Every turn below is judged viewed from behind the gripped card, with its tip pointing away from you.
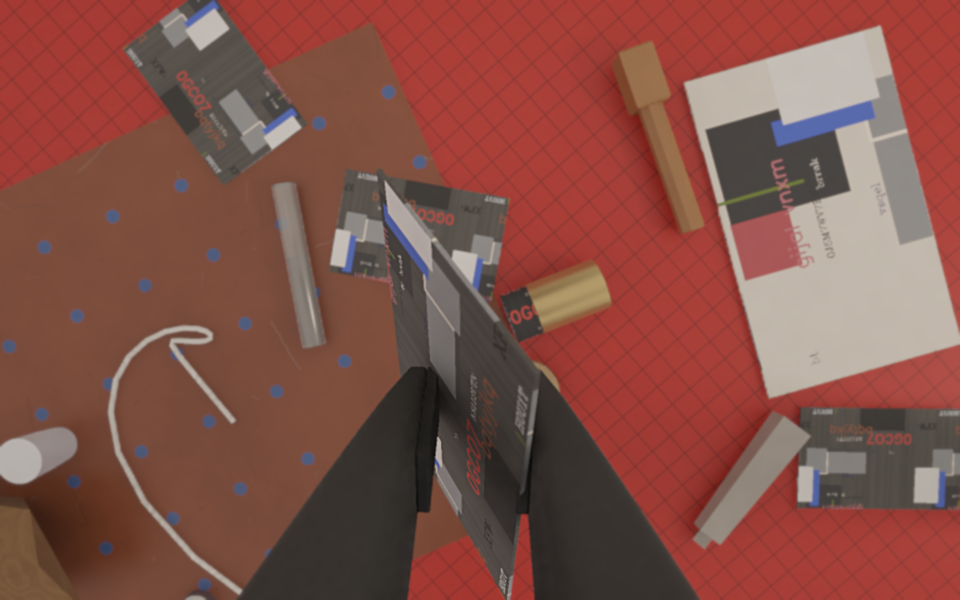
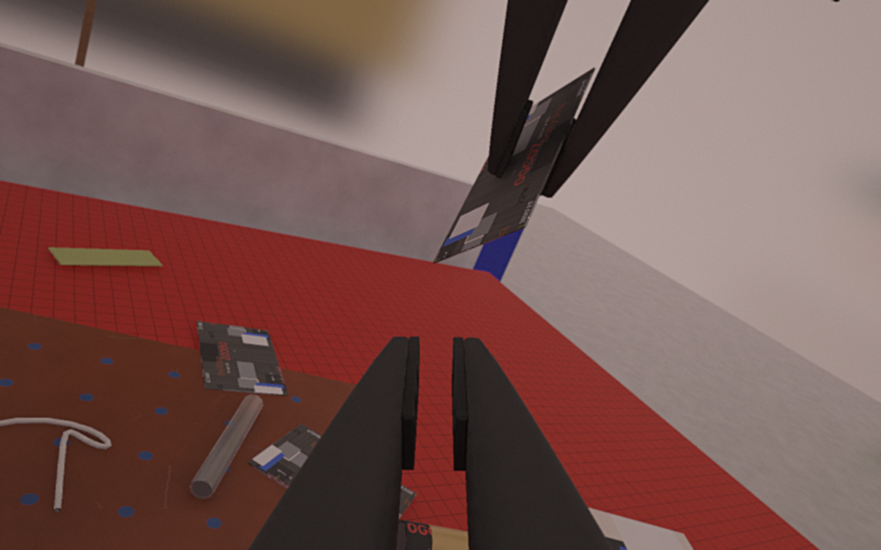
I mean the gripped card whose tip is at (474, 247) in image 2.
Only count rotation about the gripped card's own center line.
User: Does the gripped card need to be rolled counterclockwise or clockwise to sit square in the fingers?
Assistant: Clockwise
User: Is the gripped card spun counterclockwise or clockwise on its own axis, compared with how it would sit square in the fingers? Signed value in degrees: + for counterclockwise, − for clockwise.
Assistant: +30.1
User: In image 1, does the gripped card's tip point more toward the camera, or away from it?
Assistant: Away
